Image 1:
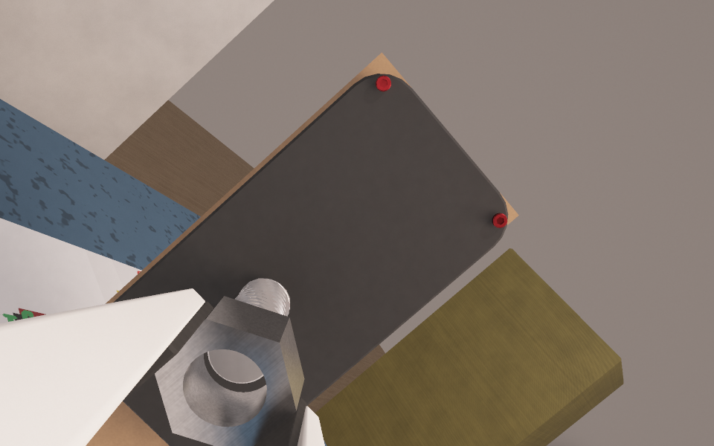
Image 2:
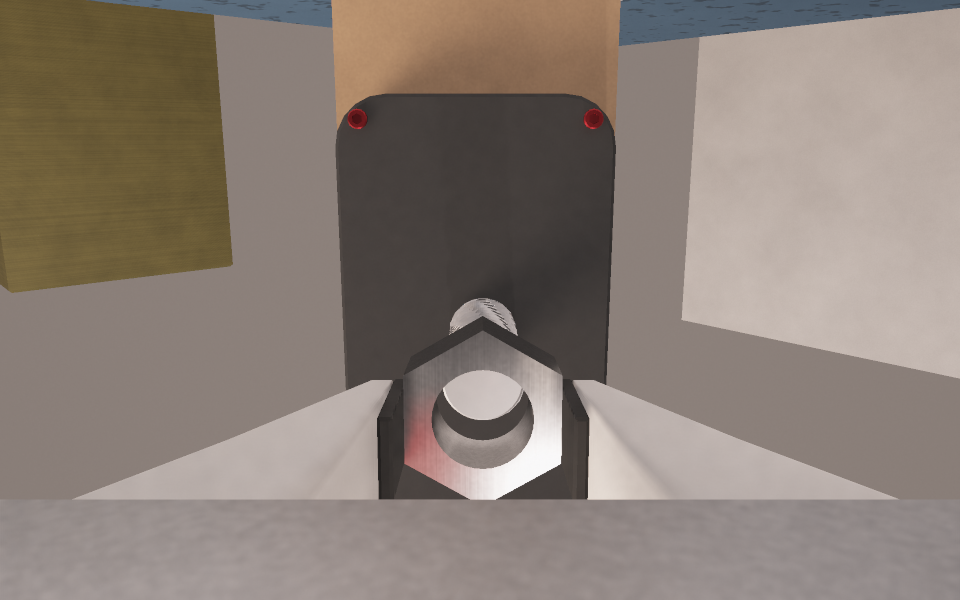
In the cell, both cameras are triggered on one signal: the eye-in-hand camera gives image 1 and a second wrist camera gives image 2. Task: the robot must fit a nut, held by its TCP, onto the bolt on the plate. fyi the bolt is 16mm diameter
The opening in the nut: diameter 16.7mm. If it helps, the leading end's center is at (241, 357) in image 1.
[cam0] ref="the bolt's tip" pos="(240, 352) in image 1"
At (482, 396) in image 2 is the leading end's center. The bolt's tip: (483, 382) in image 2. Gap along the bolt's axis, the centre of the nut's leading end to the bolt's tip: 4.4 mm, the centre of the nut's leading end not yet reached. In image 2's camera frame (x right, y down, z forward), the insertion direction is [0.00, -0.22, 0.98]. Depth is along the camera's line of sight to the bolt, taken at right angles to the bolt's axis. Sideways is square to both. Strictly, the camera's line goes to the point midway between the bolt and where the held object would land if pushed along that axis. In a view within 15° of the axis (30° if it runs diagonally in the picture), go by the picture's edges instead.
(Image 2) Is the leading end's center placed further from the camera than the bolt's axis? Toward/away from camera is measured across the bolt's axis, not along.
Yes
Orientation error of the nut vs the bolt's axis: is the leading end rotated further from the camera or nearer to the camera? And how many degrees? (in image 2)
4° further
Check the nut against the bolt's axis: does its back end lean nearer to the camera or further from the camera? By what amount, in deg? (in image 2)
4° nearer
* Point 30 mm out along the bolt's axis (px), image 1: (209, 420)
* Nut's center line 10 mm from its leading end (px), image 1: (229, 379)
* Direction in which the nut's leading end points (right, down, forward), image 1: [0.02, -0.20, 0.98]
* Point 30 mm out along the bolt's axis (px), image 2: (483, 450)
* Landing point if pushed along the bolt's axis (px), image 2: (482, 387)
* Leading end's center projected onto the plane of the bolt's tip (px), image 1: (244, 350)
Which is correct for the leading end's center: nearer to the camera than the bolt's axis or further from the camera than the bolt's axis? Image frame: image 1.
Nearer
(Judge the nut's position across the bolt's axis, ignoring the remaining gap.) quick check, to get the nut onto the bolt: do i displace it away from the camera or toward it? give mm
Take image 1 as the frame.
away from the camera, 1.0 mm
